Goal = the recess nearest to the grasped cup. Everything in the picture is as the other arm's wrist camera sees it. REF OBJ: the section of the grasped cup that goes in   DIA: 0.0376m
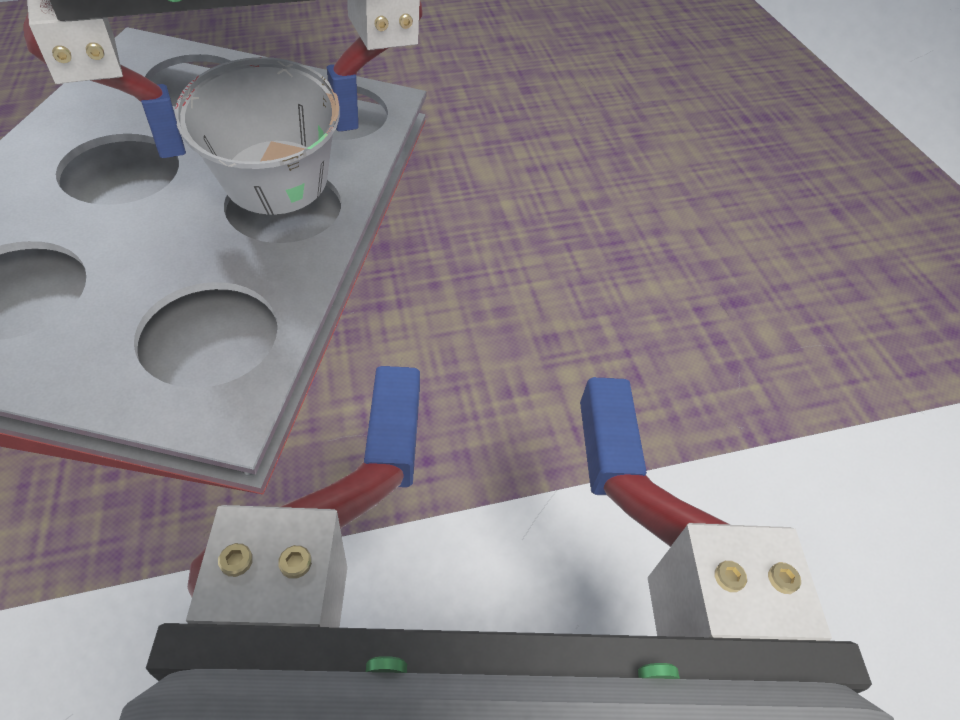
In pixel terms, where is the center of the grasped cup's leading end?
(275, 176)

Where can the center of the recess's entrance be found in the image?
(283, 203)

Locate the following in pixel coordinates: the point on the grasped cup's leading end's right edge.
(326, 169)

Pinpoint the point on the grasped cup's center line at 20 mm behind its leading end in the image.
(265, 133)

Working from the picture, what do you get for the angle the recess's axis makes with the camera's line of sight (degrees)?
50.2

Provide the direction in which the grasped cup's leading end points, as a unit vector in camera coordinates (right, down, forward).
[-0.09, 0.50, 0.86]

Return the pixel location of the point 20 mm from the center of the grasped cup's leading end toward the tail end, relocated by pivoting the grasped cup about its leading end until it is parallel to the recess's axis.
(267, 128)

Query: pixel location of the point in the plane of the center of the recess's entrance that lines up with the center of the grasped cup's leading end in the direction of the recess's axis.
(278, 191)

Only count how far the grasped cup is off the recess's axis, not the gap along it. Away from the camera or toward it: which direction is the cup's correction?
Toward the camera.

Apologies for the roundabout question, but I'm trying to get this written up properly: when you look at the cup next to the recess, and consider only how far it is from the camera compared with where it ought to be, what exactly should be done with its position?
Move it closer to the camera

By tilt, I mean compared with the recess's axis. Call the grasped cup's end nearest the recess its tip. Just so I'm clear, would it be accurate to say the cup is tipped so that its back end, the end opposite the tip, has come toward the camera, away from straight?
Yes

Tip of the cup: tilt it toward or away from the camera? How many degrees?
Toward, 5.9°

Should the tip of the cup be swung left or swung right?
It should be swung left.
